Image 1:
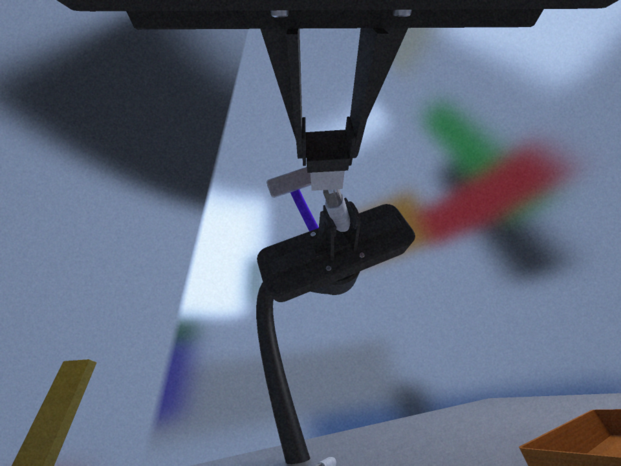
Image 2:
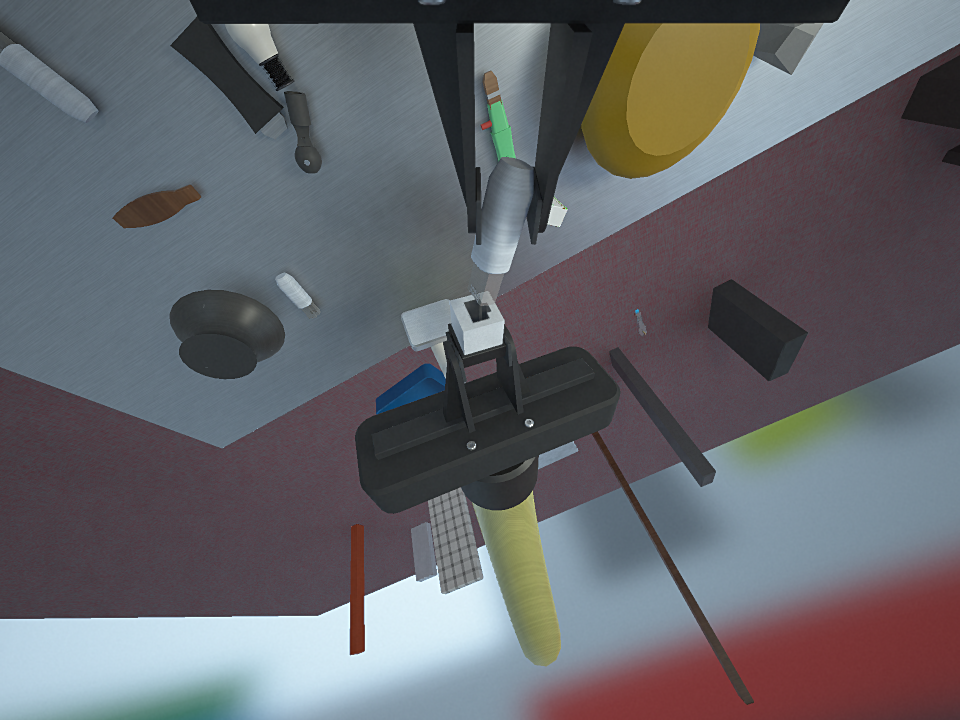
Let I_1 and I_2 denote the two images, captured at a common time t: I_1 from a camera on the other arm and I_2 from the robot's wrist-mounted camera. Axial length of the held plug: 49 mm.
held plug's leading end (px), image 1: [328, 185]
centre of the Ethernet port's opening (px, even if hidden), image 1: [326, 177]
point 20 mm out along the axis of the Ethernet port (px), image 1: [325, 197]
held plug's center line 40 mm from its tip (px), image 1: [341, 220]
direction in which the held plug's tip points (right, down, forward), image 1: [-0.32, -0.51, -0.80]
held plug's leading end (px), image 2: [480, 297]
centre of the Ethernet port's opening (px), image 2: [476, 310]
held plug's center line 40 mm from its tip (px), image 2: [508, 193]
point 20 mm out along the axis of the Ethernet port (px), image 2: [476, 272]
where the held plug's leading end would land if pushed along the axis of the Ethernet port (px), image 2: [480, 310]
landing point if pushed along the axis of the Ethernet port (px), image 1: [328, 176]
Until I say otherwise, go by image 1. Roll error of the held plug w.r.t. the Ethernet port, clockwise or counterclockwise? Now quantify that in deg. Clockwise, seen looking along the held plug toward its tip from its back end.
counterclockwise, 5.7°
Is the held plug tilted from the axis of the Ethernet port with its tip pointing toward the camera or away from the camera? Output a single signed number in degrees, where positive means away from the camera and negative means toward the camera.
4.1
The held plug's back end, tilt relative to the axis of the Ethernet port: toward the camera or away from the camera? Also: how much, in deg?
toward, 4.1°
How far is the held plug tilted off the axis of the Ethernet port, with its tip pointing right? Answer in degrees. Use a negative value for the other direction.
-15.8
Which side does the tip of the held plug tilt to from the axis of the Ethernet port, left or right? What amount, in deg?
left, 15.8°
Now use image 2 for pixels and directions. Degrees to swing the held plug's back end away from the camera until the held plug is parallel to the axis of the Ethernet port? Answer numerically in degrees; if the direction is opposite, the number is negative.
-10.5
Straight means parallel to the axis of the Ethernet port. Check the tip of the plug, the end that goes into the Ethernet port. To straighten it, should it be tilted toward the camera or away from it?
Away from it
